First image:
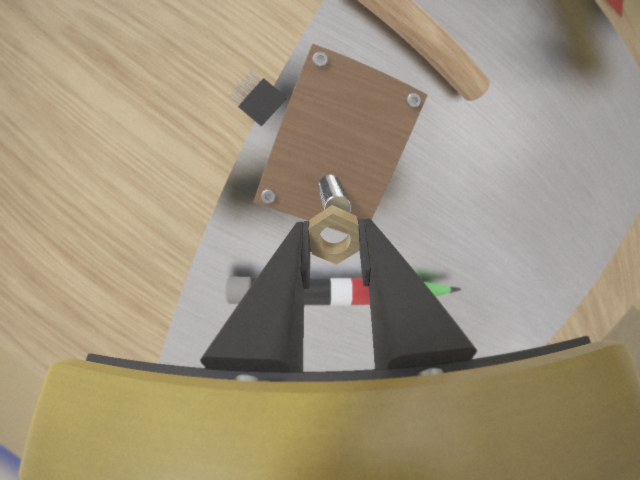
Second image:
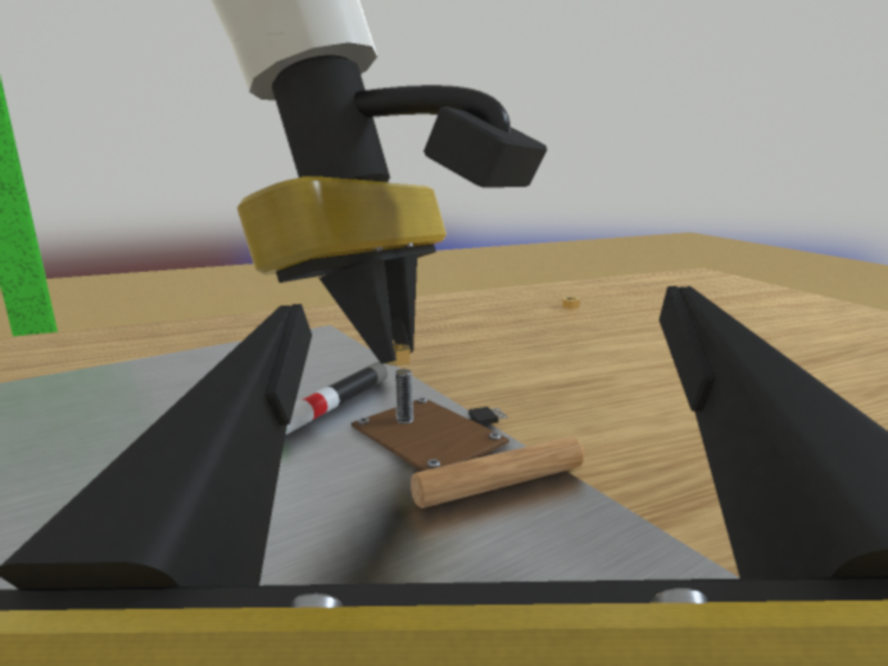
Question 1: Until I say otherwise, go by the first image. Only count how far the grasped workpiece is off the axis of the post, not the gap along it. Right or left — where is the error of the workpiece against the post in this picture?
Left

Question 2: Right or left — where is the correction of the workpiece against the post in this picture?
Right

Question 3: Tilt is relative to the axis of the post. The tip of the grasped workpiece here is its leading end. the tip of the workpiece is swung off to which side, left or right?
right

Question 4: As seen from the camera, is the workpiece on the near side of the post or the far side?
far

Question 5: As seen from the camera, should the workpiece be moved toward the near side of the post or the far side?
near
